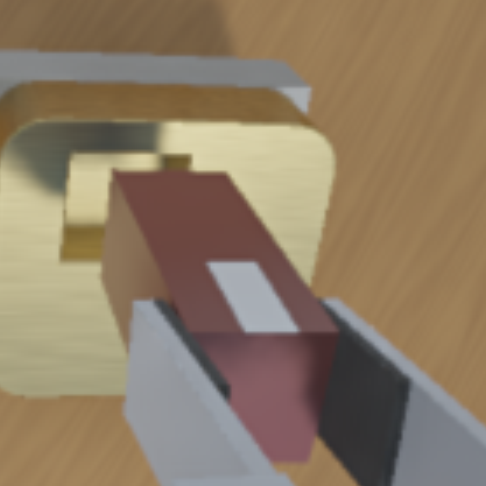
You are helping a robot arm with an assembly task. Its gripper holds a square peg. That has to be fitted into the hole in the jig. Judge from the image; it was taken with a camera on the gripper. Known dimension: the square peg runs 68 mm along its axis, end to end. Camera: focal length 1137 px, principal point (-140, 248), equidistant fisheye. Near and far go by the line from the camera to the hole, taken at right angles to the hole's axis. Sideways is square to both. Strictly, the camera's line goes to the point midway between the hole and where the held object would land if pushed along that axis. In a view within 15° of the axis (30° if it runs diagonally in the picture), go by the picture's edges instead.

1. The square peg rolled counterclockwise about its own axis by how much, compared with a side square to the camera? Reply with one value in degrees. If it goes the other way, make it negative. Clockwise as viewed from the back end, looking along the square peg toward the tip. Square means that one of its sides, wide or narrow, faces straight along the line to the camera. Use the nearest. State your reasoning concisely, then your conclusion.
Across its tip, its midline runs from (105, 224) to (219, 226)
Square to the camera, that would run from (111, 253) to (214, 197)
So it's rolled about 32° clockwise
Answer: -32
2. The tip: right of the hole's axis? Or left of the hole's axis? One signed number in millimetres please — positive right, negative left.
6.3
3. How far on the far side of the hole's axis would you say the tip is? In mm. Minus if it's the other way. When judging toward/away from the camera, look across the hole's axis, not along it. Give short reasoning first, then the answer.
Tip at (163, 225), hole at (125, 209)
Gap along the axis ≈ 30.6 mm
Pushed straight in, it lands at (132, 164)
Its miss has a component of 37.5 px towards the camera
Scale that way ≈ 3.71 px/mm
Offset = 37.5 / 3.71 = 10.1 mm
Answer: -10.1
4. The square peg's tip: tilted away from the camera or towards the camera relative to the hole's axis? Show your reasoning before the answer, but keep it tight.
Tip at (163, 225)
50 mm back along its center line: (223, 343)
If it were straight, that would be at (227, 359)
The difference has a component of 15.0 px towards the camera
At about 4.52 px/mm, that's 15.0 / 4.52 = 3.3 mm
Its back end leans asin(3.3 / 50) = 4° that way, so its tip points away from the camera
Answer: Away
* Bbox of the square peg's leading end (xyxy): [99, 168, 226, 278]
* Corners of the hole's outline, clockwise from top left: (72, 154), (190, 156), (174, 262), (61, 261)
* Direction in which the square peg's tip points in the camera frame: [0.02, -0.42, 0.90]
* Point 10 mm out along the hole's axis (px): (133, 229)
